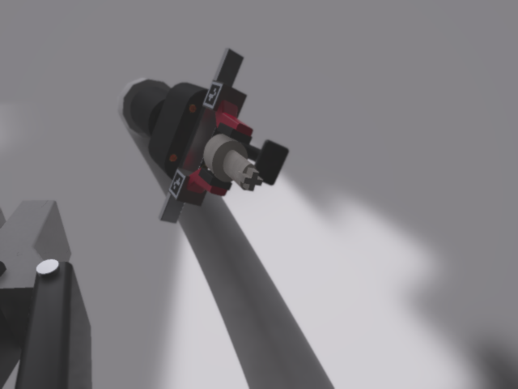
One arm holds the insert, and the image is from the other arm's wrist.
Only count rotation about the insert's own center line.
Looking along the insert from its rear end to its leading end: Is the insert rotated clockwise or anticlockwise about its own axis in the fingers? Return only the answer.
clockwise
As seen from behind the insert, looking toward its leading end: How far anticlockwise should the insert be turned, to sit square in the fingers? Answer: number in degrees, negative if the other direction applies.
10
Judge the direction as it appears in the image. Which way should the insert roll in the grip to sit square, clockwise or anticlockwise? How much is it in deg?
10 degrees clockwise
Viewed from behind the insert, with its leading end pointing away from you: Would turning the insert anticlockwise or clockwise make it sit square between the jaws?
anticlockwise
